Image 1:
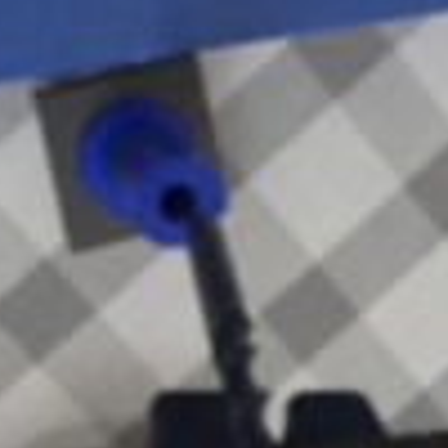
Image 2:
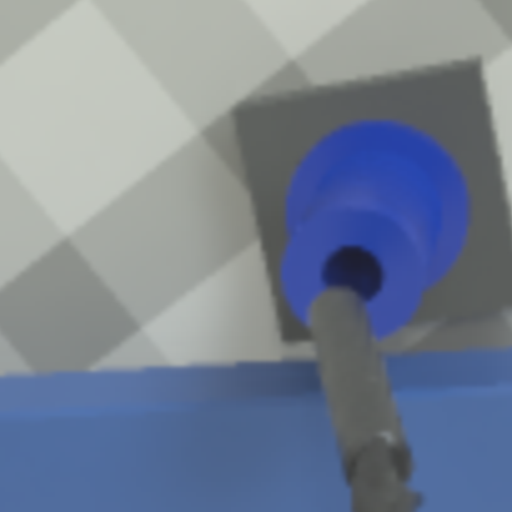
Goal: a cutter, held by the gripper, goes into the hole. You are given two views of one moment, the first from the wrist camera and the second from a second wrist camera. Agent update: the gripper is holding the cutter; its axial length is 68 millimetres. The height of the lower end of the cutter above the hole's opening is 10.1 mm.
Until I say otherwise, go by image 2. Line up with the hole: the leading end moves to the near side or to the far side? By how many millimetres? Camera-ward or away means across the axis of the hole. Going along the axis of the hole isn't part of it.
0 mm
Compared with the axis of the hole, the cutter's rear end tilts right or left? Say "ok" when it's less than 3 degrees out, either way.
Right
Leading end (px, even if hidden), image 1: [202, 230]
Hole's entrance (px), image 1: [178, 203]
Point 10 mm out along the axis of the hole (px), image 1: [202, 229]
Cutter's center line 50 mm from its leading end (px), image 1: [251, 414]
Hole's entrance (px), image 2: [352, 275]
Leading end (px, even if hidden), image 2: [337, 314]
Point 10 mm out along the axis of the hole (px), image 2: [337, 314]
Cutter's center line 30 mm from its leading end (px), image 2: [377, 465]
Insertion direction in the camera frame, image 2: [0.21, -0.23, 0.95]
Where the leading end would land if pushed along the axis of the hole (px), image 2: [352, 275]
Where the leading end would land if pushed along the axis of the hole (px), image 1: [178, 203]
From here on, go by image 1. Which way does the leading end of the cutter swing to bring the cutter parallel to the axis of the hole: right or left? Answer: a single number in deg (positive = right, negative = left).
-11
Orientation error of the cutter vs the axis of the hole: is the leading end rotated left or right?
Right
